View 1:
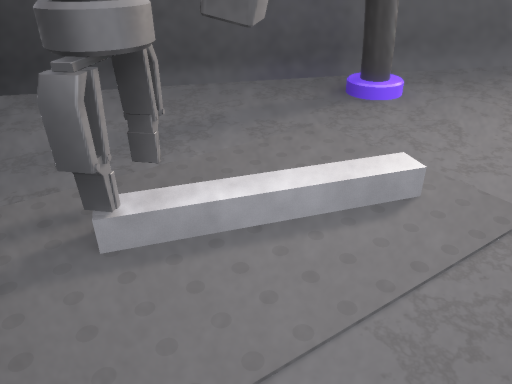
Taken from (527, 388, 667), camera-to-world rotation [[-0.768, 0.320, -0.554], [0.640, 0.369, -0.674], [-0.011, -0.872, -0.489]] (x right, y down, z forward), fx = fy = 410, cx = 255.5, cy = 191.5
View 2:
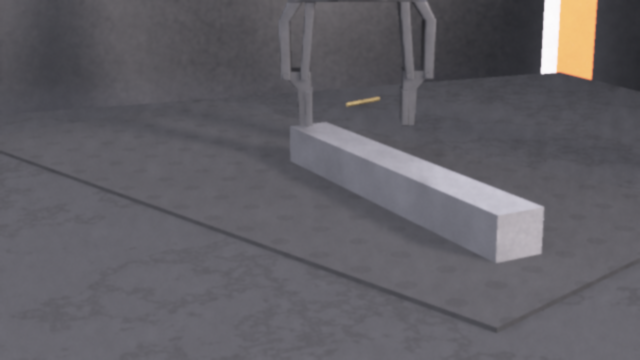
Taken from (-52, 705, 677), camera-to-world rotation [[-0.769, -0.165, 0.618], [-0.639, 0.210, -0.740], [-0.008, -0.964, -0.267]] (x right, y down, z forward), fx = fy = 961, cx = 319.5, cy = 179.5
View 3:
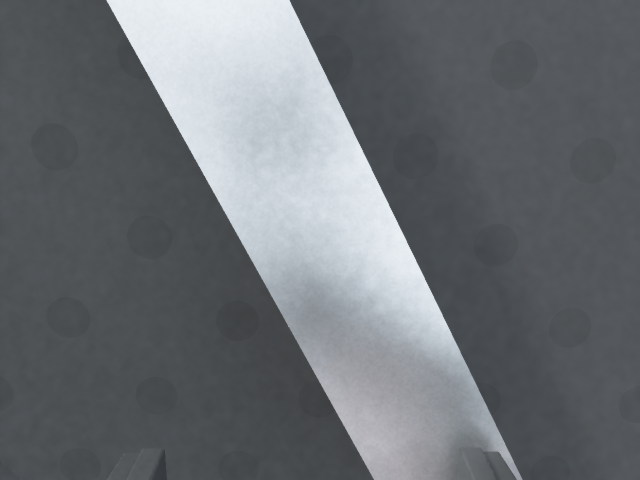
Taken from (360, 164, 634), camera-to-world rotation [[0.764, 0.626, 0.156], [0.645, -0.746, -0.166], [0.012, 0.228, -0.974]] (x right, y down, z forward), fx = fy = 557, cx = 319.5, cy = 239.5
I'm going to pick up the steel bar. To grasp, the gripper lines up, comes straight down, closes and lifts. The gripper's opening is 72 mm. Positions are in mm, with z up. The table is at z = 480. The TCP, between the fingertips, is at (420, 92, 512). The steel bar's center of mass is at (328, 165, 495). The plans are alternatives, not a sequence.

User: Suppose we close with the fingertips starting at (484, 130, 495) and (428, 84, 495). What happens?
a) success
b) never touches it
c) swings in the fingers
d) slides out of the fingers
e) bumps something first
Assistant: d

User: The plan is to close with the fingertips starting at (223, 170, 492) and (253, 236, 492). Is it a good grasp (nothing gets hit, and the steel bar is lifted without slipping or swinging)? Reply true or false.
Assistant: false
